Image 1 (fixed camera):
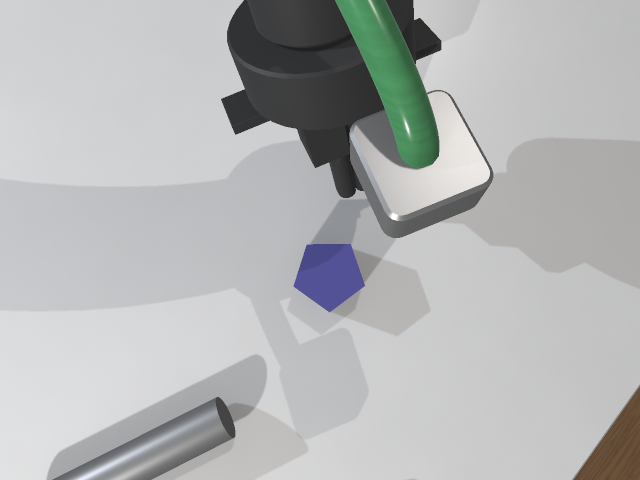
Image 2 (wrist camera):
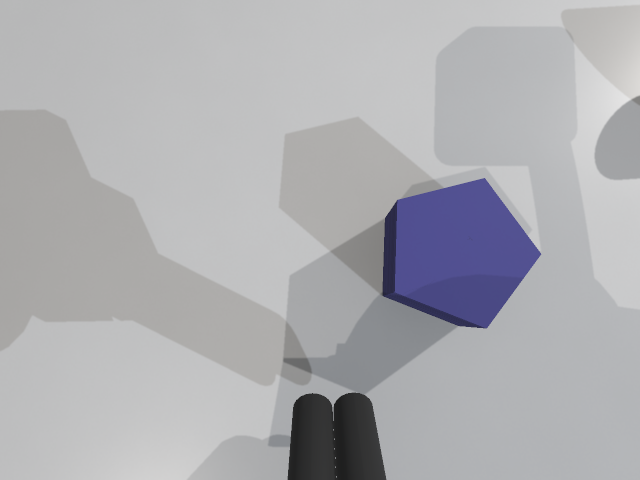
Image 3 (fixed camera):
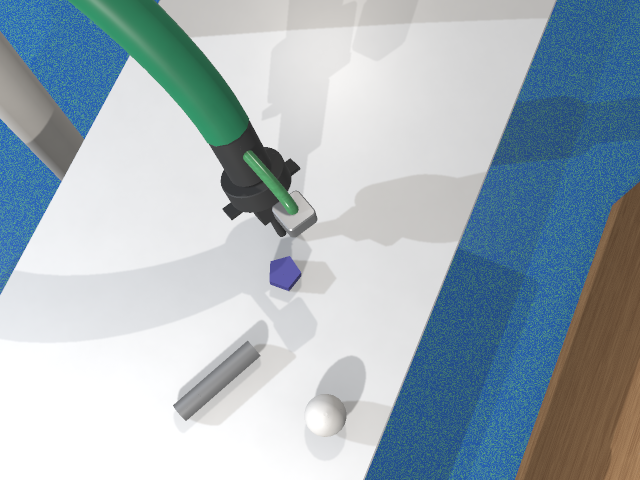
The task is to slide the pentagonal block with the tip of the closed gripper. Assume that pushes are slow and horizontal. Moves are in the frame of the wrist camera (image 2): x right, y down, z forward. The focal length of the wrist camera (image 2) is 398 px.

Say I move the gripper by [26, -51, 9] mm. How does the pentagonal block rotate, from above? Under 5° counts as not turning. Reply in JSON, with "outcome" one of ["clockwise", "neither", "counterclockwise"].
{"outcome": "clockwise"}
